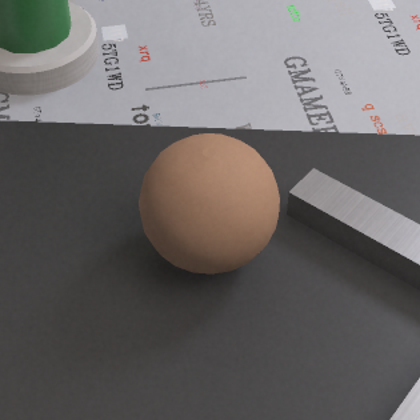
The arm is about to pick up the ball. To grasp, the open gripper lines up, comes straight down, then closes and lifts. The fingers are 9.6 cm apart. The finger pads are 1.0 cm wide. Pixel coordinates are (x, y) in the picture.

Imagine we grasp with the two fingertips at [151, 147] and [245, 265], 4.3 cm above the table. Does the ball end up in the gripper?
Yes.
